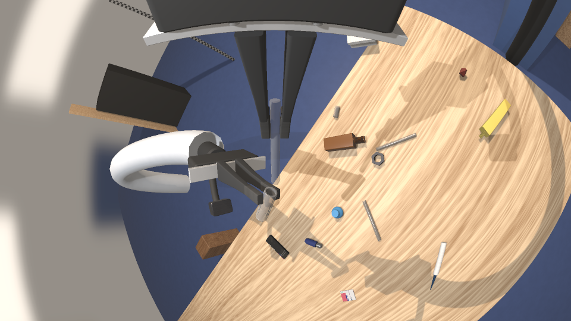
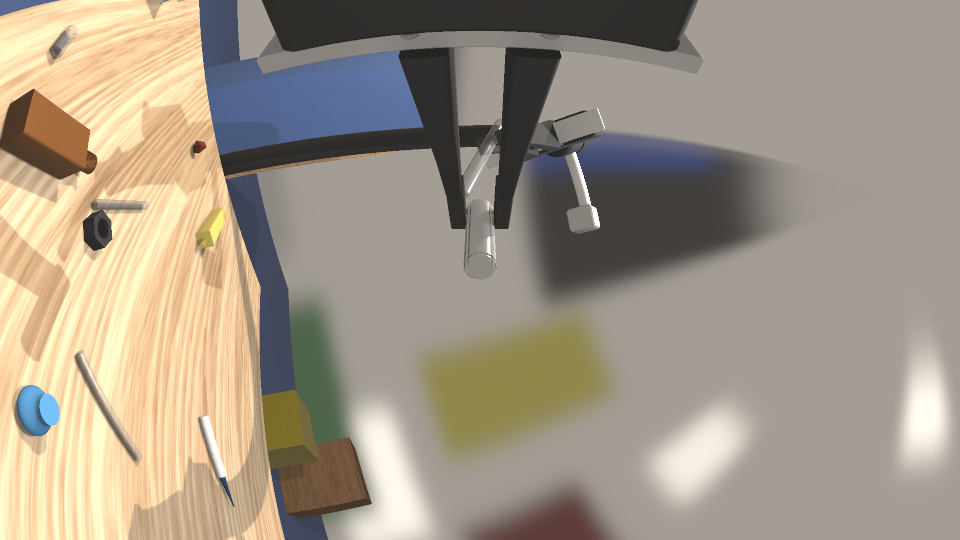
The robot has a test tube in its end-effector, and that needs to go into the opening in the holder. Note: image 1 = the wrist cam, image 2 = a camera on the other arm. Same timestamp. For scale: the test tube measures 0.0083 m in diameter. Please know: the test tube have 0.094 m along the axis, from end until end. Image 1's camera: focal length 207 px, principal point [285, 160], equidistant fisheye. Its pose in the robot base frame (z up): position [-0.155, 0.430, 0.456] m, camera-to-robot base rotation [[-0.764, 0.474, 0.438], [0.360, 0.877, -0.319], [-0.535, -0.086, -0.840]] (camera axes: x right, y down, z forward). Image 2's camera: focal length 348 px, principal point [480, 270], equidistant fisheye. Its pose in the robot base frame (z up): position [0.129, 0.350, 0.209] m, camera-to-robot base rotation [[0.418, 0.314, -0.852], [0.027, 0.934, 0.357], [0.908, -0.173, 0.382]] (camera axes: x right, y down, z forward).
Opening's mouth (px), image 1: [271, 191]
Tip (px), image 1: [275, 182]
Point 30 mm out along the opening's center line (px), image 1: [279, 170]
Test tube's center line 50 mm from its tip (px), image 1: [275, 145]
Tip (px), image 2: [461, 193]
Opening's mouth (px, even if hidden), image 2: [479, 209]
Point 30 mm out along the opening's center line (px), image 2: [479, 182]
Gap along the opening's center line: 3 mm
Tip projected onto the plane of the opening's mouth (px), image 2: [461, 196]
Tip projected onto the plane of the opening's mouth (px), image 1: [274, 184]

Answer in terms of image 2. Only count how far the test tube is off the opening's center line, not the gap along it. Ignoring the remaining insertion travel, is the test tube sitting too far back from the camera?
No.

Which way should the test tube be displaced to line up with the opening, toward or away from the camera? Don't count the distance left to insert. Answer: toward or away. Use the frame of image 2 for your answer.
away

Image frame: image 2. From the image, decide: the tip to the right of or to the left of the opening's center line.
Left

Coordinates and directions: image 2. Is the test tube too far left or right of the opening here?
left

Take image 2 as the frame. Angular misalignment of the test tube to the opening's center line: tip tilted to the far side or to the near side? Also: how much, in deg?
Far side, 6°

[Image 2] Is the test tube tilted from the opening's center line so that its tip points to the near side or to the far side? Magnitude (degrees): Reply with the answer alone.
Far side, 6°

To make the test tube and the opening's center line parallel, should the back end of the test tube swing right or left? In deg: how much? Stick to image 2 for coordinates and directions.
Left, 15°
